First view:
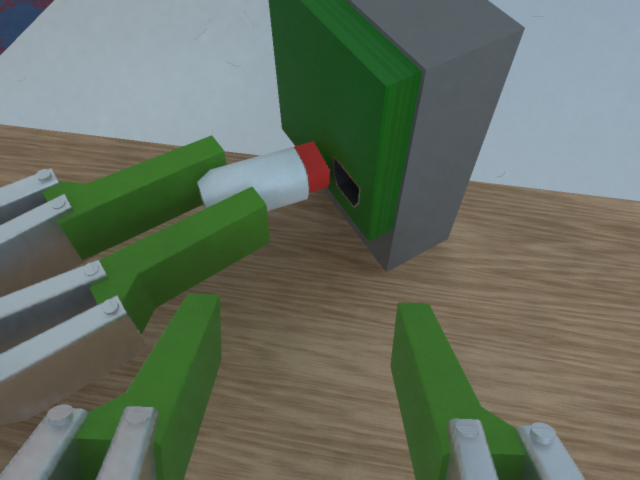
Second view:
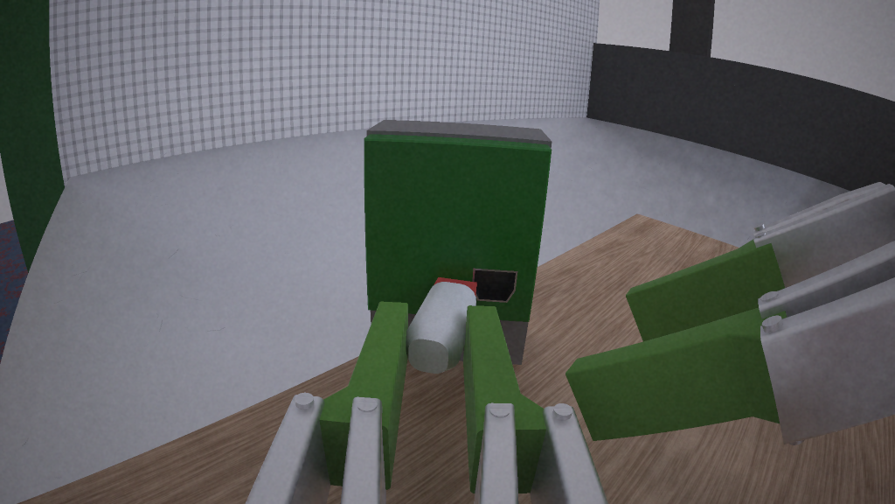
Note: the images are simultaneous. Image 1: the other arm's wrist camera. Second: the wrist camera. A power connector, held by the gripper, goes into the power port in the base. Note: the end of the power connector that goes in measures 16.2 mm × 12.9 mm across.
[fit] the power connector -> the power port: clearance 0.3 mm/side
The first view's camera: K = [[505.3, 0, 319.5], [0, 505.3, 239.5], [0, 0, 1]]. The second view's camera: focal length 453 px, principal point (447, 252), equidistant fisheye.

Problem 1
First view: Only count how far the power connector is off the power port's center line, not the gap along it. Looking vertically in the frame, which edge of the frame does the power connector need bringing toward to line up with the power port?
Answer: The bottom edge
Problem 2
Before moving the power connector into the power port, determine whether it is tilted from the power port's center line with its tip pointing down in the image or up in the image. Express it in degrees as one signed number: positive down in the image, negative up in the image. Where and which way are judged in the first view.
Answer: 8
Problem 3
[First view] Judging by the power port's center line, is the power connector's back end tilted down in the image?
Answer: No
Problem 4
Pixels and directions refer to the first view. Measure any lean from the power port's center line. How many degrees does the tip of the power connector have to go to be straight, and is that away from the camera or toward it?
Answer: 3°, away from the camera
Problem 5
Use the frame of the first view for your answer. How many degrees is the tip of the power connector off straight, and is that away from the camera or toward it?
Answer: 3°, toward the camera
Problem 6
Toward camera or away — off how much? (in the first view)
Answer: 12.1 mm away from the camera.
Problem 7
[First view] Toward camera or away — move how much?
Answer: 12.1 mm toward the camera.
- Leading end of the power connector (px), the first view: (321, 166)
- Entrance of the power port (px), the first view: (346, 184)
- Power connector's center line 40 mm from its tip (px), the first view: (223, 195)
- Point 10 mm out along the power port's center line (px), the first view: (323, 195)
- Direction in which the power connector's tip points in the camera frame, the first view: [0.93, -0.30, 0.23]
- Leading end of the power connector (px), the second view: (456, 293)
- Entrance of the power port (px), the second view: (493, 285)
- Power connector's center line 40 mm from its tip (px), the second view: (433, 344)
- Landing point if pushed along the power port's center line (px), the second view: (456, 291)
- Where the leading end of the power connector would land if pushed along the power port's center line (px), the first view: (325, 165)
